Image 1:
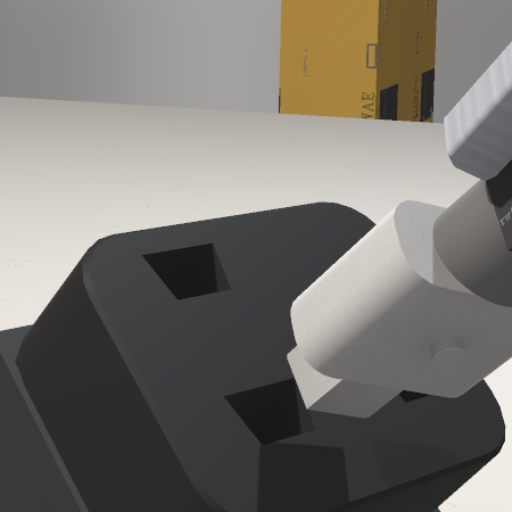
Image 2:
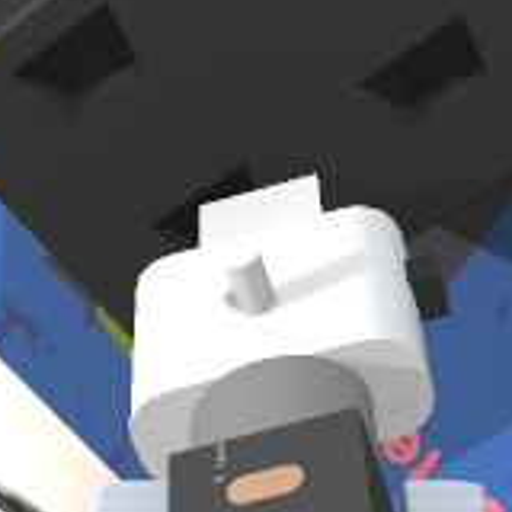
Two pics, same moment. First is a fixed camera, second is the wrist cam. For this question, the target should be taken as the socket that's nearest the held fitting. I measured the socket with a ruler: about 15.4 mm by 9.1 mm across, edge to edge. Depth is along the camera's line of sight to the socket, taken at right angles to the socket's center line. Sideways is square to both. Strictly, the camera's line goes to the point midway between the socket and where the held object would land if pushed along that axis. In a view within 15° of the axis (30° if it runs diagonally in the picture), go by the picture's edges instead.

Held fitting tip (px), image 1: (330, 388)
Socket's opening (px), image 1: (274, 411)
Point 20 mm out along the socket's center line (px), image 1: (344, 337)
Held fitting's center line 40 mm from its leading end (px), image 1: (495, 251)
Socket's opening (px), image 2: (218, 219)
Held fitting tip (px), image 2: (268, 217)
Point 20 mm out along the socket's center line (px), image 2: (212, 302)
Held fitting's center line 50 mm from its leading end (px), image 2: (287, 490)
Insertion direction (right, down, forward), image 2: [0.00, -0.51, 0.86]
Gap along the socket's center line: 5.6 mm
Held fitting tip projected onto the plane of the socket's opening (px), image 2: (268, 195)
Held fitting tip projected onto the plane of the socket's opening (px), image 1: (311, 408)
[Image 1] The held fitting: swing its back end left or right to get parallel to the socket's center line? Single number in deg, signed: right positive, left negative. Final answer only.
-5
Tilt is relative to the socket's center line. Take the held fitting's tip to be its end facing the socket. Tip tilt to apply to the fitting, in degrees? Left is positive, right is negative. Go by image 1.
-5°
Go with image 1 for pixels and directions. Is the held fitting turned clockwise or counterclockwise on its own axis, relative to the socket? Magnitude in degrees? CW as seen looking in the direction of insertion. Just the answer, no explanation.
Clockwise, 21°
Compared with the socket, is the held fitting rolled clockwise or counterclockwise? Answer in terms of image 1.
Clockwise
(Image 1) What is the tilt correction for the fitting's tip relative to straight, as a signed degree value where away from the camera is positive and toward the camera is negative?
-2°
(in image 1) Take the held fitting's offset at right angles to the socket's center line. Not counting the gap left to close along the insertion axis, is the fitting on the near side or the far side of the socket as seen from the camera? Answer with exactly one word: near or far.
far
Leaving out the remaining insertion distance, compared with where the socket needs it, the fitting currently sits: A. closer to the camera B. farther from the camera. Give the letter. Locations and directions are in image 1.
B
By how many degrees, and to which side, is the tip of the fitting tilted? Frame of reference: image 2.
3° to the left
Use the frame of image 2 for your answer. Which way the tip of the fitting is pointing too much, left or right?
It points too much to the left.
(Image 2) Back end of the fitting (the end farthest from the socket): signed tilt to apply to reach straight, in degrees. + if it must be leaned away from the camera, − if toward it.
-4°
